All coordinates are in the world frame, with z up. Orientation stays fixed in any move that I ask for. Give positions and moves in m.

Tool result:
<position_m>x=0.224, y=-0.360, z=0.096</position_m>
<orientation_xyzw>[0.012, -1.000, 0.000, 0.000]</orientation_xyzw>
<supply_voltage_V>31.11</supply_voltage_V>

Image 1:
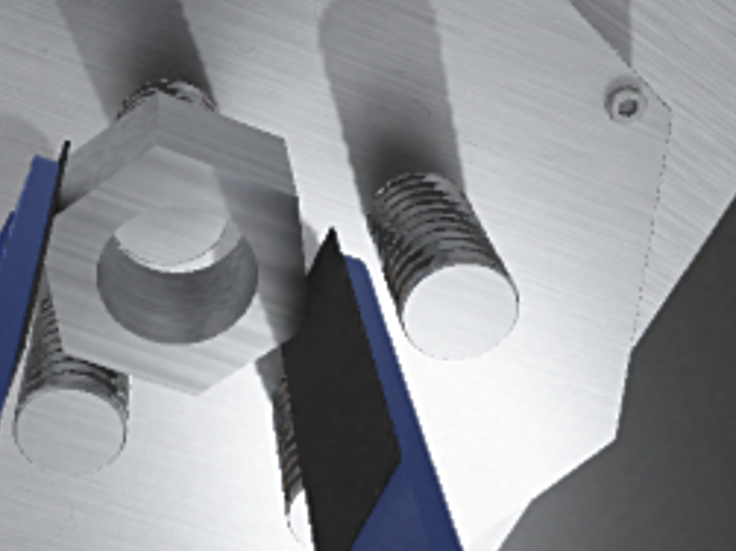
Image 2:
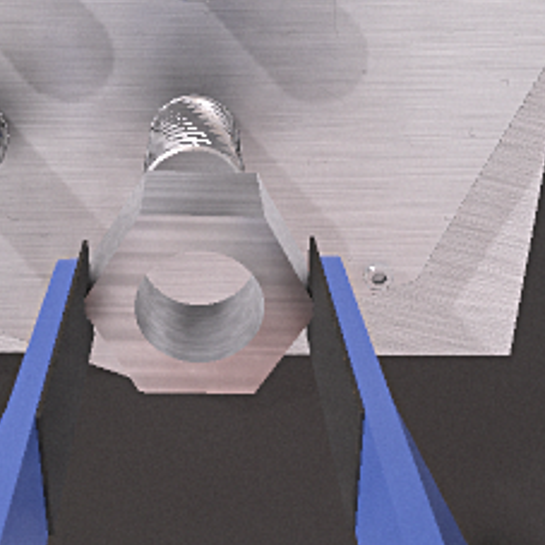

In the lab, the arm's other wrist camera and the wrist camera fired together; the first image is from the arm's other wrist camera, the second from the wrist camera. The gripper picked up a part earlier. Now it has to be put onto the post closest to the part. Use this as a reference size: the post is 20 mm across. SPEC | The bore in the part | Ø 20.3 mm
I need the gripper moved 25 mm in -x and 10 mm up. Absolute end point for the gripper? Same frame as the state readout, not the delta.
x=0.199, y=-0.360, z=0.106

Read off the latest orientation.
[0.012, -1.000, 0.000, 0.000]
